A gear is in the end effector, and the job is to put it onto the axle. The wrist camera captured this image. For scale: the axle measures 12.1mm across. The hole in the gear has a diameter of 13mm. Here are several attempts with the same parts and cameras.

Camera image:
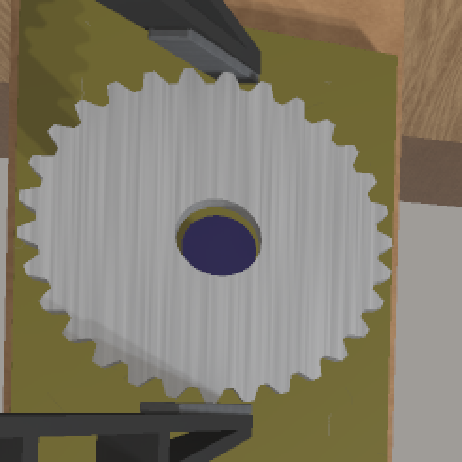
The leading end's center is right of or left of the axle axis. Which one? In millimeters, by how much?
0.3 mm left
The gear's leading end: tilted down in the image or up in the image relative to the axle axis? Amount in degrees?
0 deg
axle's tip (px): (219, 248)

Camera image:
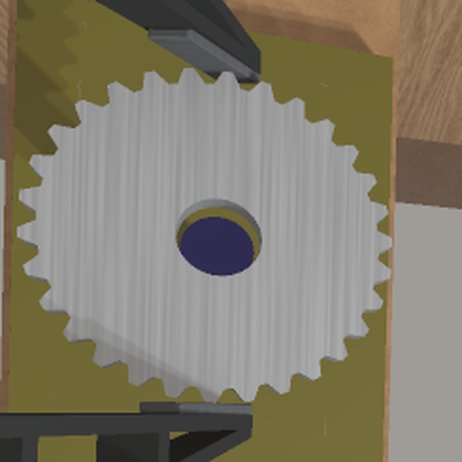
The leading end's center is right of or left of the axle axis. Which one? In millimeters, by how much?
0.0 mm
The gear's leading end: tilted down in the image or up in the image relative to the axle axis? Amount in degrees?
0 deg
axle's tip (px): (217, 249)

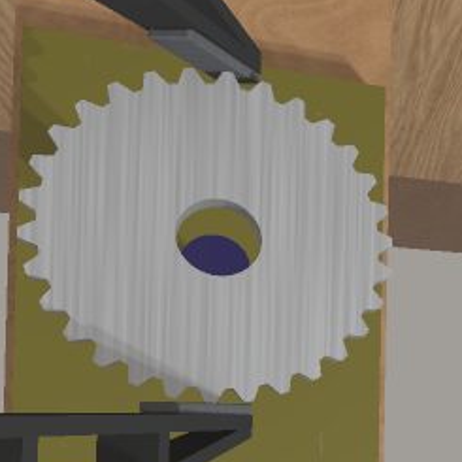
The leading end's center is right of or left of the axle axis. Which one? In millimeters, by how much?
0.3 mm right
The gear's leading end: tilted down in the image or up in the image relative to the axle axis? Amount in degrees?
2 deg up
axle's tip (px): (215, 266)
